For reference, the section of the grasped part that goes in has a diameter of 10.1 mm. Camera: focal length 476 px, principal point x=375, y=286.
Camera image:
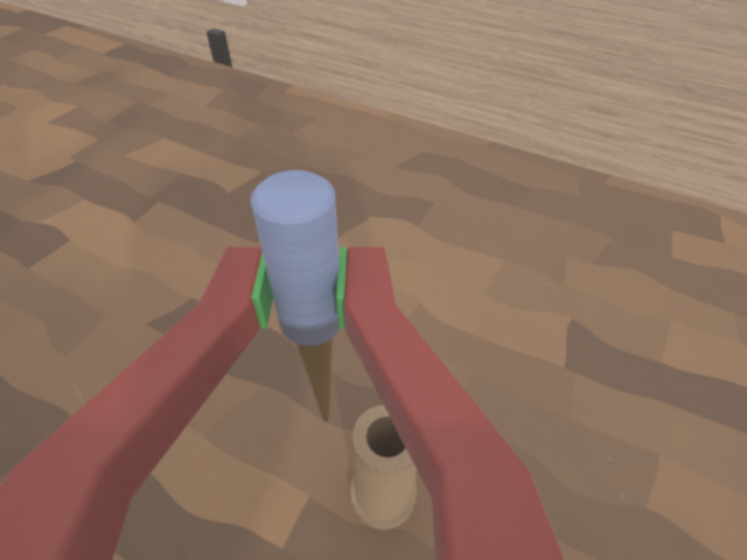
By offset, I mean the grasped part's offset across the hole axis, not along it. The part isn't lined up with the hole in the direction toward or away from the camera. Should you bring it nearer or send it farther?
Nearer
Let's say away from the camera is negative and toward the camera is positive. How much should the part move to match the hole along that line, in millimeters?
+3 mm
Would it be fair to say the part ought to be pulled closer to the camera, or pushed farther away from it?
pulled
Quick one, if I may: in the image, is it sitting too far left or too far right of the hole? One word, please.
left
